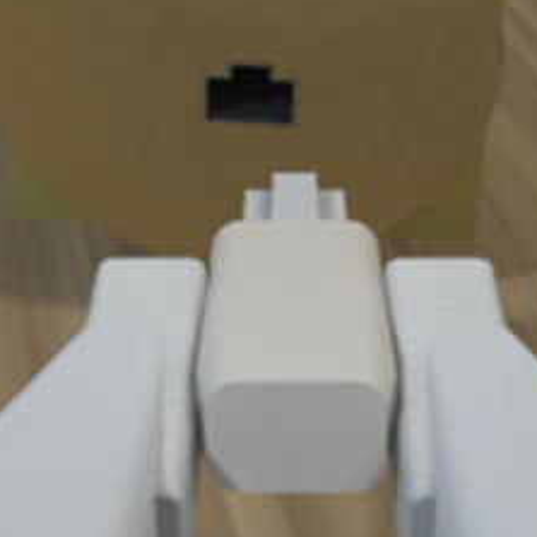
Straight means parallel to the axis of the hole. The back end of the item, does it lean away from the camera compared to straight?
No

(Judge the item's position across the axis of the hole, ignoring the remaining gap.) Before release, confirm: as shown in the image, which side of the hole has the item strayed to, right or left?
Right

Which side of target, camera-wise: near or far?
Near.

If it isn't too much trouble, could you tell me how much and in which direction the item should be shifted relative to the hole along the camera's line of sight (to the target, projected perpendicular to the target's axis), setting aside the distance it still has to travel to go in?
1.7 mm away from the camera
